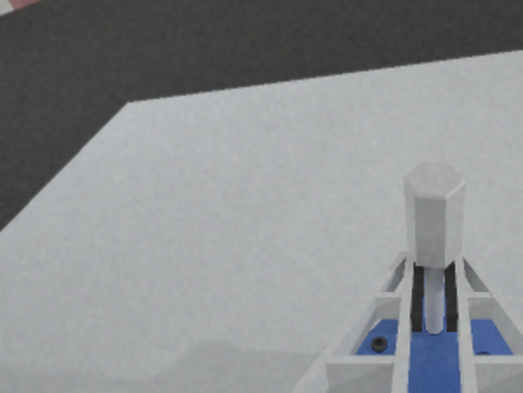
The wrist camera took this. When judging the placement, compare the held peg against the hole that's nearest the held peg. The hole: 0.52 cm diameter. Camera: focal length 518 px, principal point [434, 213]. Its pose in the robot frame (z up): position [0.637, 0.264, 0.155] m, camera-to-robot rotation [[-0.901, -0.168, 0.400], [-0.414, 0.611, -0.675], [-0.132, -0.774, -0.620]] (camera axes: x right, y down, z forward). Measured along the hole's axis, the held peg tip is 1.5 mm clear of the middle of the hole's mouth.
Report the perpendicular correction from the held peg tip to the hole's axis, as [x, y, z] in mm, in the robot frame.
[0.5, -0.7, 0.1]

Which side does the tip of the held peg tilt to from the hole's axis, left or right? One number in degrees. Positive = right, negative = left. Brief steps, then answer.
Tip at [434, 327]
50 mm back along its center line: [434, 192]
If it were straight, that would be at [428, 188]
The difference has a component of 5.7 px right
At about 4.88 px/mm, that's 5.7 / 4.88 = 1.2 mm
Its back end leans asin(1.2 / 50) = 1° that way, so its tip points left
Final answer: -1

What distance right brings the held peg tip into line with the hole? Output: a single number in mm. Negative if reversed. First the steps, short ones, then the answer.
Tip at [434, 327], hole at [433, 327]
Gap along the axis ≈ 1.5 mm
Pushed straight in, it lands at [434, 330]
Its miss has a component of 0.6 px right
Scale that way ≈ 3.64 px/mm
Offset = 0.6 / 3.64 = 0.2 mm
Final answer: -0.2

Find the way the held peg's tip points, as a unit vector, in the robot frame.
[0.17, -0.05, -0.99]

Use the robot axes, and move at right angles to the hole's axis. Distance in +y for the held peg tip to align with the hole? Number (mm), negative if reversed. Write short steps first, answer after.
Move right ≈ -0.2 mm, along [-0.89, -0.45, -0.10]
Move away from the camera ≈ 0.9 mm, along [0.44, -0.89, 0.09]
y: -0.2 × -0.45 + 0.9 × -0.89 = -0.7 mm
Final answer: -0.7

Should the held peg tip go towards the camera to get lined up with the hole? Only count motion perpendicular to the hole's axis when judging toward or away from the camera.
No

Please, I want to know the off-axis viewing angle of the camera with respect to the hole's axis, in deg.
34

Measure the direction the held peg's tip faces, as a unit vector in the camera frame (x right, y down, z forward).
[0.00, 0.71, 0.71]

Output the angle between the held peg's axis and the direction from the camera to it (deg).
33

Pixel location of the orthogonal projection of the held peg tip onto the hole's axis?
[433, 324]
